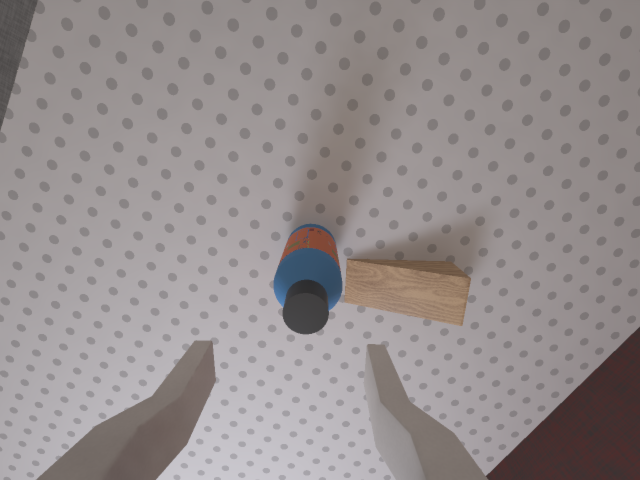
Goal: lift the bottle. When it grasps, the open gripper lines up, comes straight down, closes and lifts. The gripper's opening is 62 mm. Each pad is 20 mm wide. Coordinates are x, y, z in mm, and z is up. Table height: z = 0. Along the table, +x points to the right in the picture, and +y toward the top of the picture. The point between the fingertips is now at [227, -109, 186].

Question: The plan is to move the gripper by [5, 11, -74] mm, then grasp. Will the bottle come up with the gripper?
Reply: No.

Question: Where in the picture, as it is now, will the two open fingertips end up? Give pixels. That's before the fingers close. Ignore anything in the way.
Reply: [260, 268] and [357, 270]

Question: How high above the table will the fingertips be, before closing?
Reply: 112 mm

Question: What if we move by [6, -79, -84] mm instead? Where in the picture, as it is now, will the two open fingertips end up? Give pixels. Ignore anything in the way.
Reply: [270, 375] and [352, 376]

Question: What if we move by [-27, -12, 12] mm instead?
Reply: [138, 408] and [299, 411]

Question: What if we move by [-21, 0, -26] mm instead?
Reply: [189, 327] and [315, 329]

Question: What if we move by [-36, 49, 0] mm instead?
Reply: [101, 248] and [272, 252]
